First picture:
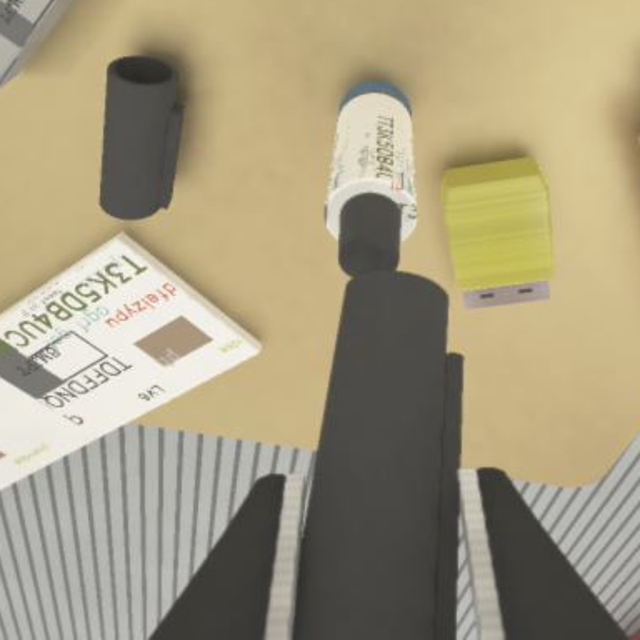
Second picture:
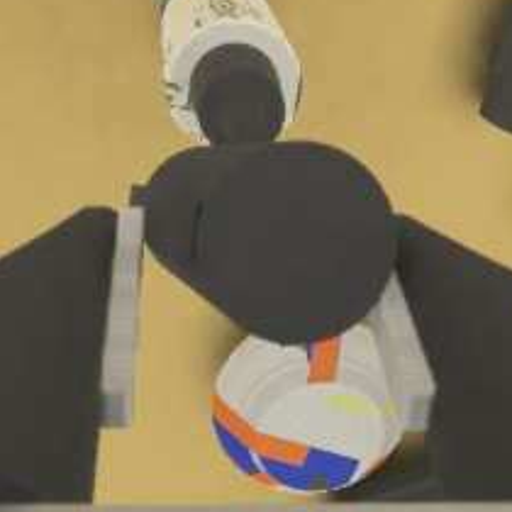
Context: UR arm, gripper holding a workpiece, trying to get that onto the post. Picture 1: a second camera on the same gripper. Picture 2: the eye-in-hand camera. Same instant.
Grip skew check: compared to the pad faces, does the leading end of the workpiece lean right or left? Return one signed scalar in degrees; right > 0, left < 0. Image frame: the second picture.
-8
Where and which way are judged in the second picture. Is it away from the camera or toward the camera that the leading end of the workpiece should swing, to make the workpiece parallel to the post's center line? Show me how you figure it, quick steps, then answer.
Leading end at (207, 214)
30 mm back along its center line: (263, 232)
If it were straight, that would be at (224, 333)
The difference has a component of 82.2 px toward the camera
At about 9.44 px/mm, that's 82.2 / 9.44 = 8.7 mm
Its back end leans asin(8.7 / 30) = 17° that way, so its leading end points away from the camera
Answer: Toward
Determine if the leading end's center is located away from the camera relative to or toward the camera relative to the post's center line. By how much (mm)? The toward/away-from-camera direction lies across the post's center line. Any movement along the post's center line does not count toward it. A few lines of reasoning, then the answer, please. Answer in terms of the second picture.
The second picture: leading end at (207, 214), post at (247, 132)
The first picture: leading end at (396, 293), post at (367, 291)
Let g be the gap along the axis, d the offset away from the second picture's camera, and s the offset to the right in the second picture
s ≈ -6.9 mm
In the second picture it looks 8.2 mm out along the axis: 0.32 g + 0.95 d + 0.08 s = 8.2
In the first picture it looks 0.2 mm out along the axis: 0.72 g - 0.67 d + 0.2 s = 0.2
Solving: g = 8.2 mm, d = 6.5 mm
Answer: Away, 6.5 mm
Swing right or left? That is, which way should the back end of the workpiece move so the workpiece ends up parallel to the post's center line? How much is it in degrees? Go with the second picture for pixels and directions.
Left, 11°
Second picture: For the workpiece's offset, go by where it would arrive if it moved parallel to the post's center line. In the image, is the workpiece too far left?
Yes
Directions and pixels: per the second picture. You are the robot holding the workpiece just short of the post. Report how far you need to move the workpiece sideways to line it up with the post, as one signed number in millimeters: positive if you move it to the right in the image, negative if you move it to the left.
+6.9 mm
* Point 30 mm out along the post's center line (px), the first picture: (360, 457)
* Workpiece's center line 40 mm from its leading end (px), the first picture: (361, 617)
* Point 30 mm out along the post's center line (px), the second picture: (274, 224)
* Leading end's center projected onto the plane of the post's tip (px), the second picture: (204, 190)
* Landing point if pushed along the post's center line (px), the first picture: (396, 258)
